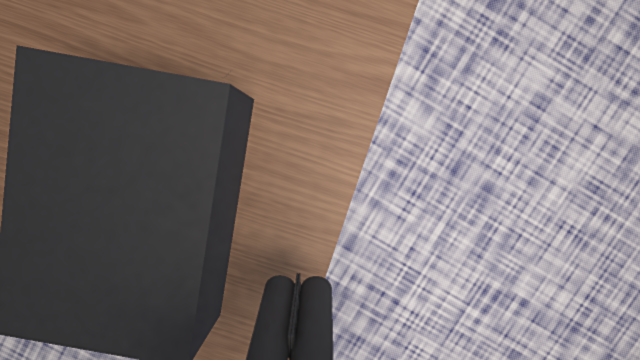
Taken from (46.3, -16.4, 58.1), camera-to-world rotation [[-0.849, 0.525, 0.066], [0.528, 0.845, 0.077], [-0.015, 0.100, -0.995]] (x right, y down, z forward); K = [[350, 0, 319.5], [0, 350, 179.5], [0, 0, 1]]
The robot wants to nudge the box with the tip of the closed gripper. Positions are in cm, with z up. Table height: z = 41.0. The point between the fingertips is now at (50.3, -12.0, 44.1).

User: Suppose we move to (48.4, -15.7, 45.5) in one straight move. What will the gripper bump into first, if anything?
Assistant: Nothing

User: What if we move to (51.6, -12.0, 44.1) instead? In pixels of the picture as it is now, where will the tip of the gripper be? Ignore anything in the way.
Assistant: (273, 303)

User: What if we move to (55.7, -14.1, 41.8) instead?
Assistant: (184, 289)

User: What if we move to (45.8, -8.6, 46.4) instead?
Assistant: (454, 327)
